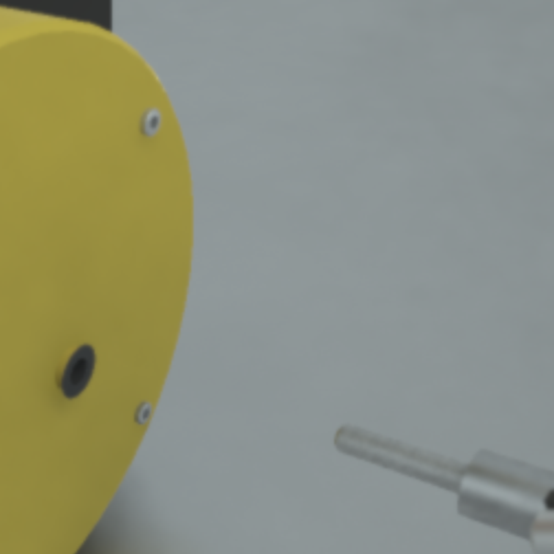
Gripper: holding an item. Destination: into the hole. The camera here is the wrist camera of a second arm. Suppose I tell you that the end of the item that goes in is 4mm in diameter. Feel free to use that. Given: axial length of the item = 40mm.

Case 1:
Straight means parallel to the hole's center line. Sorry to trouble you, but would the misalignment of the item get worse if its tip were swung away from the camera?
Yes

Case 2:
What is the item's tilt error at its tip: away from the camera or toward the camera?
The tip is off by 6° away from the camera.

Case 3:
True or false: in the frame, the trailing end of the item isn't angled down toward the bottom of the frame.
True

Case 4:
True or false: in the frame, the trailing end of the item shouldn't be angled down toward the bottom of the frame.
False

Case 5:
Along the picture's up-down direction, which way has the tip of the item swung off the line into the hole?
Downward

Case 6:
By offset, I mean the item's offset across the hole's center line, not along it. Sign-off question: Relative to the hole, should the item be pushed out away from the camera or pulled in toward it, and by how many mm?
Out away from the camera, 10.4 mm

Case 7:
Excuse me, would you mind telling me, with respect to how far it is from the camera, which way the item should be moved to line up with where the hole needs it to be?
Farther from the camera

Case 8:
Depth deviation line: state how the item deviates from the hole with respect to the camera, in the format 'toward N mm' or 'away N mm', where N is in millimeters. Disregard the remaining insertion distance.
toward 10.4 mm

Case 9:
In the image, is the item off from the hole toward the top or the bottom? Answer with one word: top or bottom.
top

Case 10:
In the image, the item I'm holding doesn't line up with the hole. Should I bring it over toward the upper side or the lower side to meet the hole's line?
lower
